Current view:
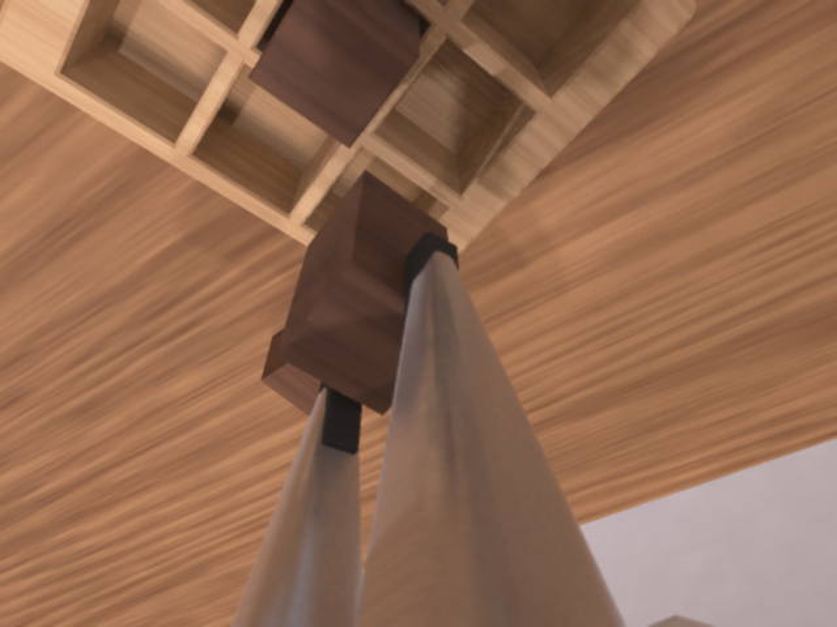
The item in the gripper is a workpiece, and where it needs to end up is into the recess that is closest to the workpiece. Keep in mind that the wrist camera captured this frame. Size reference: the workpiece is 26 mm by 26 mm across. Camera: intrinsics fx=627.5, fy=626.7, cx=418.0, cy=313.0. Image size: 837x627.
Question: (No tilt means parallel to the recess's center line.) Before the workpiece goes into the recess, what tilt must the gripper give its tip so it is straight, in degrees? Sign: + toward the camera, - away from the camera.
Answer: +7°
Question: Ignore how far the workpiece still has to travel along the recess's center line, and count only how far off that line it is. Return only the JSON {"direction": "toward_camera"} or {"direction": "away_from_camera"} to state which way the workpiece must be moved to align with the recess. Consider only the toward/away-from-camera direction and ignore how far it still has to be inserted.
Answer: {"direction": "away_from_camera"}
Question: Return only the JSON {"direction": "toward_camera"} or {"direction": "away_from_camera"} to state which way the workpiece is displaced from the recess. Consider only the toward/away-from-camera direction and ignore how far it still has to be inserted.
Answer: {"direction": "toward_camera"}
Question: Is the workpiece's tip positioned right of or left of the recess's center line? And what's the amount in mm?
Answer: Right, 0.8 mm
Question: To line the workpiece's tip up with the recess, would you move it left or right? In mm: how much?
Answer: Left, 0.8 mm
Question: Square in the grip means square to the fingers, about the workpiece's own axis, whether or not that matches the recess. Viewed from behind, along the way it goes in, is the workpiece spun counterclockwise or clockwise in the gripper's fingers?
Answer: clockwise
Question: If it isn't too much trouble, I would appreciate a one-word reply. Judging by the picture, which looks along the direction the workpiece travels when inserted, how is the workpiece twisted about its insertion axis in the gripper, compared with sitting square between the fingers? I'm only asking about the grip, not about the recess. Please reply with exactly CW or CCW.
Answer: CW
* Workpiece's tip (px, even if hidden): [377, 235]
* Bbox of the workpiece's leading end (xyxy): [311, 171, 443, 292]
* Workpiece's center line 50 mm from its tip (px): [368, 345]
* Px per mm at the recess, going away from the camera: 3.0
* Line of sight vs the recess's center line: 30 degrees
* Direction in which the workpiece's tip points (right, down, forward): [-0.02, -0.54, 0.84]
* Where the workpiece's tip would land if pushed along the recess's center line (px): [379, 206]
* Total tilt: 7 degrees
